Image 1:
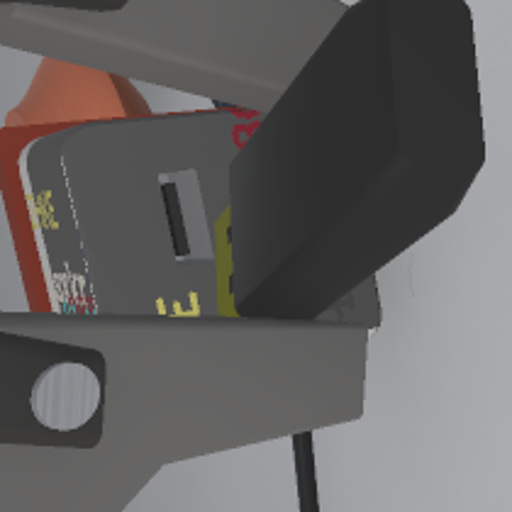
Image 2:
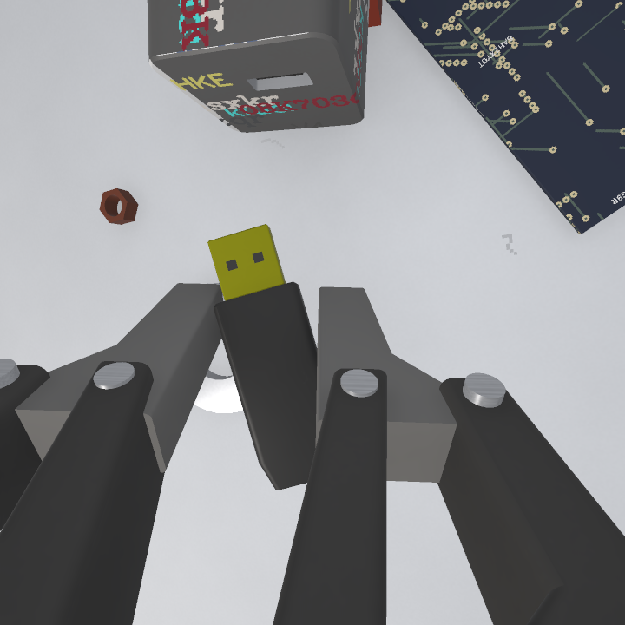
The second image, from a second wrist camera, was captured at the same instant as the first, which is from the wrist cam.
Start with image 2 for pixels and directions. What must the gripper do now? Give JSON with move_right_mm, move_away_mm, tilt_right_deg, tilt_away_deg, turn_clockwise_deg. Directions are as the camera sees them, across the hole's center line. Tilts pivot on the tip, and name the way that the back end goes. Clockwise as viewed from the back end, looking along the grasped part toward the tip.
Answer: {"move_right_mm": 7.6, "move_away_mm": 2.4, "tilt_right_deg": -17, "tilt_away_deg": 8, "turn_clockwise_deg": -15}
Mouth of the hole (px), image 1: (186, 218)
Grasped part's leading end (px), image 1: (238, 275)
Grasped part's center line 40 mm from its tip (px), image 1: (382, 129)
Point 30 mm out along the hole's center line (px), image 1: (276, 213)
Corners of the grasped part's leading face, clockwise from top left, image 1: (214, 221), (257, 224), (261, 330), (217, 329)
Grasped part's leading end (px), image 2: (239, 234)
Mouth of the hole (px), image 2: (280, 82)
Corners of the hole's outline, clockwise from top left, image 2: (246, 79), (306, 72), (313, 84), (256, 90)
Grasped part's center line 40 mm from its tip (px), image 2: (295, 427)
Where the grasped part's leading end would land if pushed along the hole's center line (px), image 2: (240, 71)
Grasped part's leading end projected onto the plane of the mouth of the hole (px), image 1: (154, 270)
